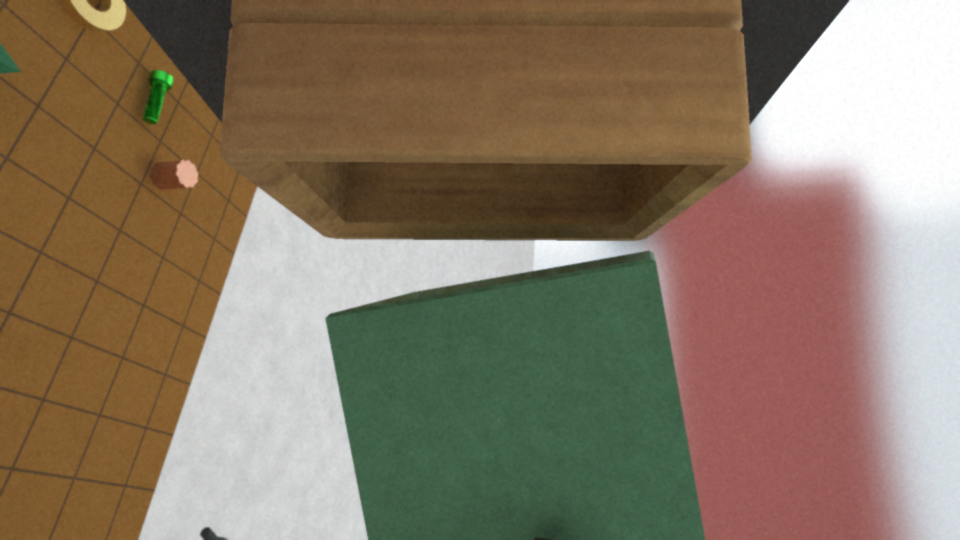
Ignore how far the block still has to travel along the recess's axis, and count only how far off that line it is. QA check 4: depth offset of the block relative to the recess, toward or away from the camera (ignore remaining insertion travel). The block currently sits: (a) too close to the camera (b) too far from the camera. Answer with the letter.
b
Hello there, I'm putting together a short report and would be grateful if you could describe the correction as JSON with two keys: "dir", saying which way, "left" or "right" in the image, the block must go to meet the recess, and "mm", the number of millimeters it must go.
{"dir": "left", "mm": 3}
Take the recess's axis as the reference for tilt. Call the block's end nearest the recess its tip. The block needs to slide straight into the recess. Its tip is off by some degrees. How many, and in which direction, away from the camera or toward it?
10 degrees, toward the camera.
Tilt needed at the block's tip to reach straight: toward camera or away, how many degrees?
Away, 10°
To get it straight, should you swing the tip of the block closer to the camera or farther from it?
farther
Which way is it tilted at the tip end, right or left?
left
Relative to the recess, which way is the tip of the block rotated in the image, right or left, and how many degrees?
Left, 11 degrees
